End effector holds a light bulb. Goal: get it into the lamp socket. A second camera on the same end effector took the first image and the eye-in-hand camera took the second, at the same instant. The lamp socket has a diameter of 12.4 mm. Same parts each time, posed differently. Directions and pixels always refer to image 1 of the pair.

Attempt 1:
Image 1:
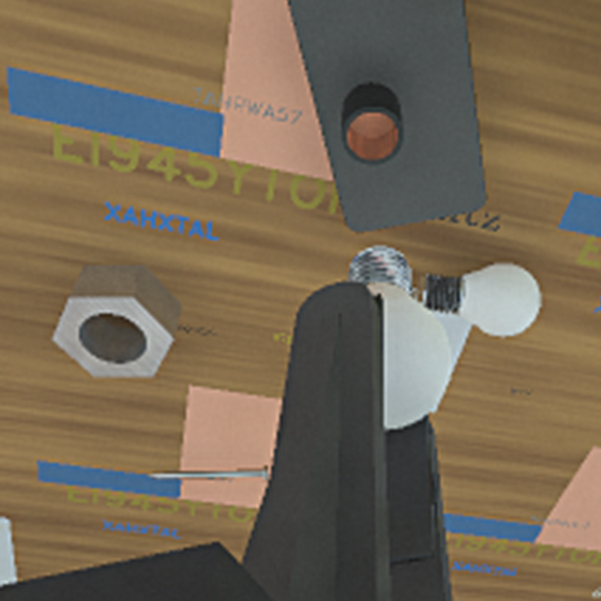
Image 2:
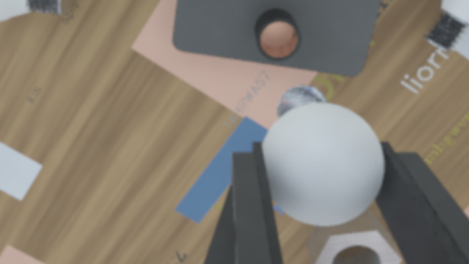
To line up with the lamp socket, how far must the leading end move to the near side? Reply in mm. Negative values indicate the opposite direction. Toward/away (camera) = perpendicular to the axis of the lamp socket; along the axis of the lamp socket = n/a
0.0
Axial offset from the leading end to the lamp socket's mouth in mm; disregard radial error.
56.6 mm

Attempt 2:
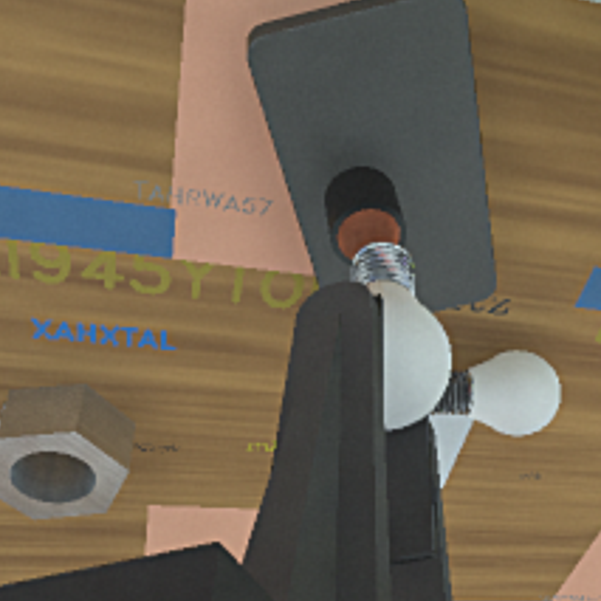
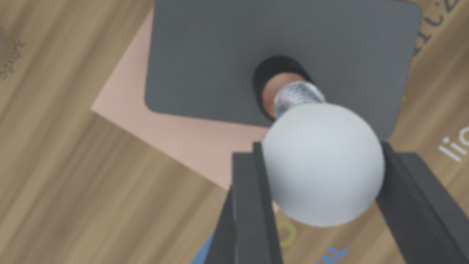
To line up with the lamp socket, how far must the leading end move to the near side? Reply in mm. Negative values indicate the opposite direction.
1.0
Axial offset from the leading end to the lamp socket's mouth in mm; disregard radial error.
9.1 mm

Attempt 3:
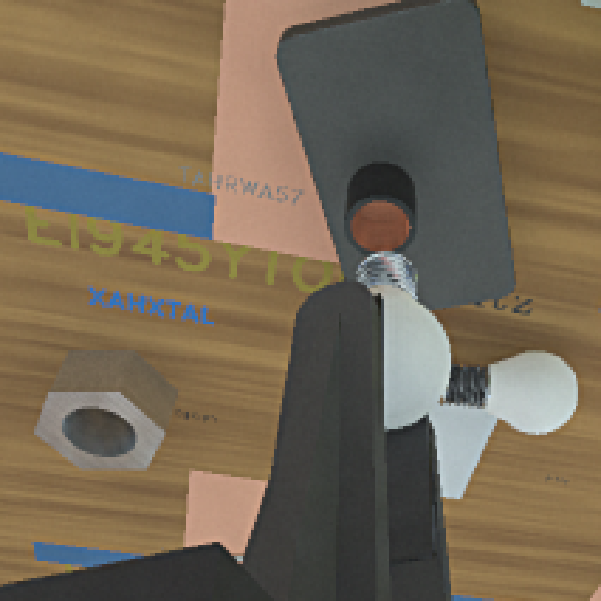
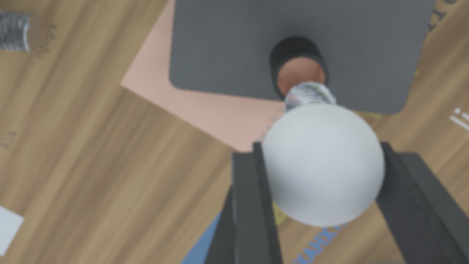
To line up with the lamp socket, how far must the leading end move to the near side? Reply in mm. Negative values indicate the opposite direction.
-0.8
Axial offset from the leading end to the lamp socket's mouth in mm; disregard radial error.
18.6 mm
